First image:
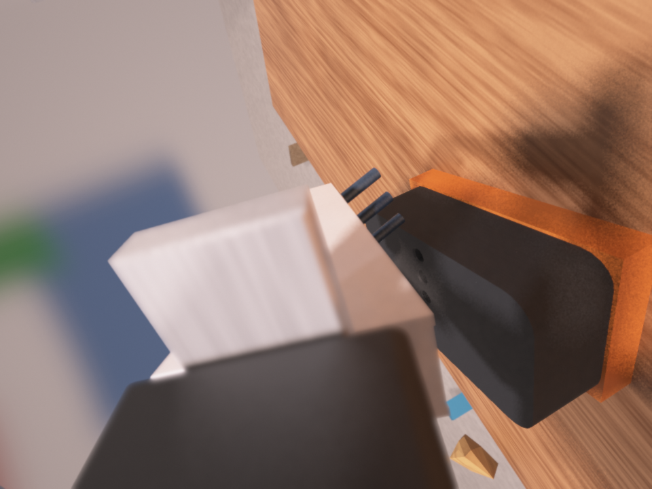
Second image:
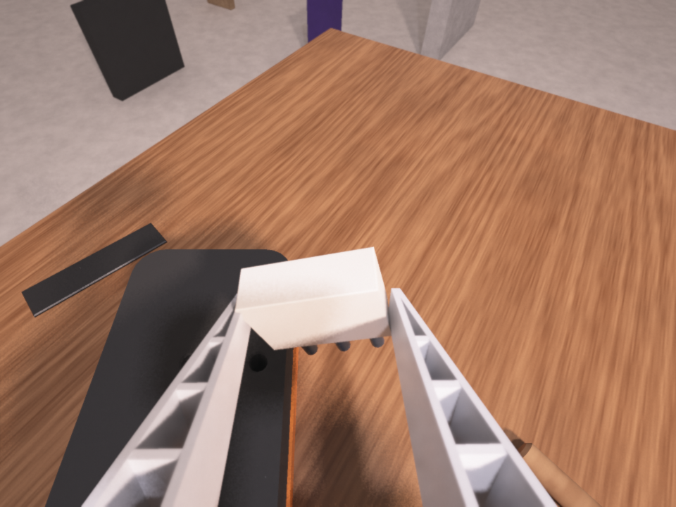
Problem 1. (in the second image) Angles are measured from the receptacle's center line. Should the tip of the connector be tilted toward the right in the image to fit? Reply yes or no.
no

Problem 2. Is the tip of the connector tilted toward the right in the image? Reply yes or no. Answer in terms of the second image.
yes

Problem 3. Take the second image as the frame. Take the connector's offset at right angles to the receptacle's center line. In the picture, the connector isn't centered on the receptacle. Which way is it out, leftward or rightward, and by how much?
Rightward, 42.3 mm

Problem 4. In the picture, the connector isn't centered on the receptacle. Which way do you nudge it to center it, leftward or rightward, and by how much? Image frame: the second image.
Leftward, 42.3 mm
